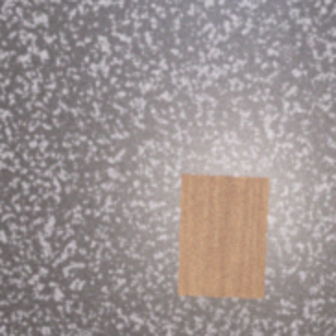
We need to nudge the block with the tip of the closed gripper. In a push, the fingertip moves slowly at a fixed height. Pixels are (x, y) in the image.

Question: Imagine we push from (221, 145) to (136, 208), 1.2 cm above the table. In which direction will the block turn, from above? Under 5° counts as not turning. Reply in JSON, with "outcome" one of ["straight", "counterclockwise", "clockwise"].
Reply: {"outcome": "counterclockwise"}
